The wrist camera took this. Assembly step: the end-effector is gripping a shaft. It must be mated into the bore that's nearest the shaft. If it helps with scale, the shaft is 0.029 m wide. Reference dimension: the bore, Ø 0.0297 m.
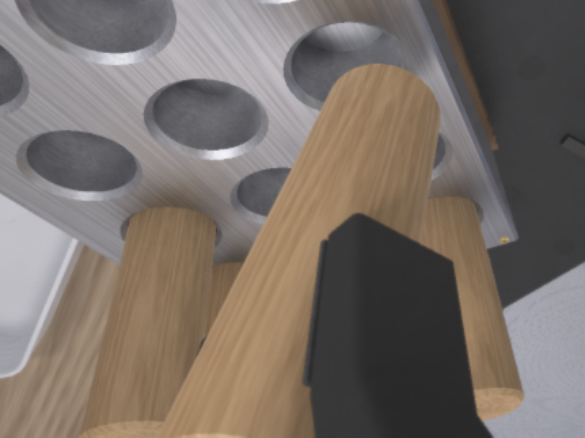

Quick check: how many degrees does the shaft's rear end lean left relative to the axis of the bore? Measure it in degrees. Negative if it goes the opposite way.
15
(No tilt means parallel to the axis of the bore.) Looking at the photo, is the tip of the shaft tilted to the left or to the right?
To the right.
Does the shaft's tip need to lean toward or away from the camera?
It needs to lean toward the camera.
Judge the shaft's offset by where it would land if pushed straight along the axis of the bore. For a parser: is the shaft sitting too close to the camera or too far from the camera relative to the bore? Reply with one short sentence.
It is too far from the camera.
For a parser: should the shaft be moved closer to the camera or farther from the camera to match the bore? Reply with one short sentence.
It should be moved closer to the camera.
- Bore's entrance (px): (347, 71)
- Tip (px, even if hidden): (383, 112)
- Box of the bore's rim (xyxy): [291, 27, 401, 109]
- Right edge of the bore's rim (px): (401, 65)
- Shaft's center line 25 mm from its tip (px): (364, 173)
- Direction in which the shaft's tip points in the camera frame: [0.16, -0.53, 0.83]
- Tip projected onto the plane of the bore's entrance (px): (378, 72)
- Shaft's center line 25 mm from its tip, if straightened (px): (395, 193)
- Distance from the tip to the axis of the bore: 8.4 mm
